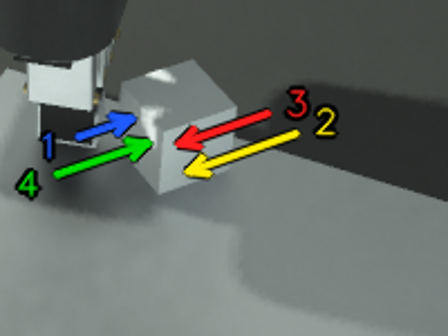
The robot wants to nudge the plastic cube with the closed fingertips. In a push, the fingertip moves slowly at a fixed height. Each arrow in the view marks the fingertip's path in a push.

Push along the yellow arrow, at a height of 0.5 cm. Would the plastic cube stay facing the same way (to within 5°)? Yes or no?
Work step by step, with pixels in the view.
The push goes from (296, 133) to (188, 171).
In the view, it goes mostly left.
The center of mass is at (175, 126). Projected to the push's height, it's at (173, 148).
The push's line passes below the center of mass.
Pushing left, below the center of mass, turns it clockwise.
Answer: No
